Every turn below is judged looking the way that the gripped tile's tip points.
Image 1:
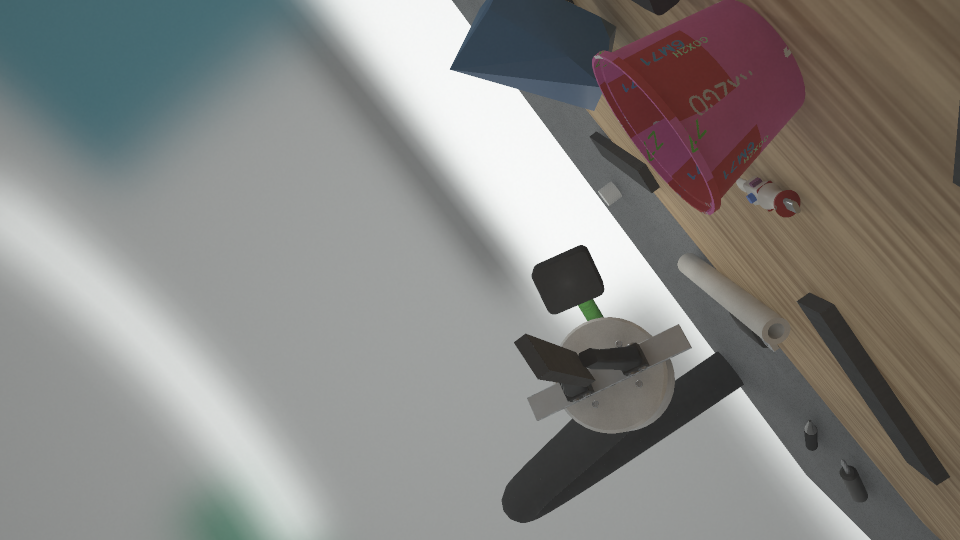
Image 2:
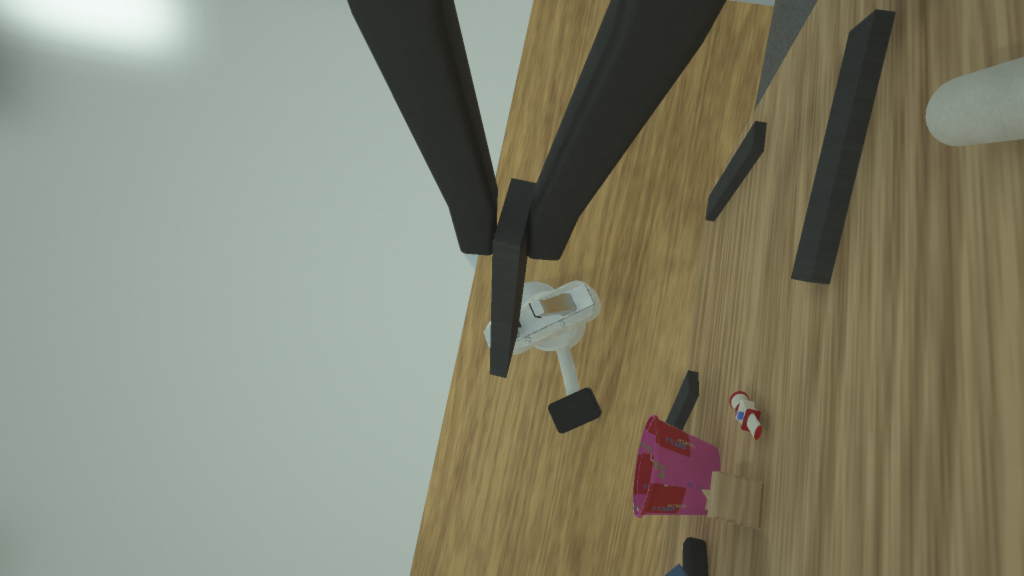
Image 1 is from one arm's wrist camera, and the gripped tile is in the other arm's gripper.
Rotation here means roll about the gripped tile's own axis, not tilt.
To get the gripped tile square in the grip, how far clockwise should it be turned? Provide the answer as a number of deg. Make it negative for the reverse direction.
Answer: -9
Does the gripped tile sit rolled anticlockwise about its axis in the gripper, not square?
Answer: no
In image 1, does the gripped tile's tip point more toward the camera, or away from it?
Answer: toward
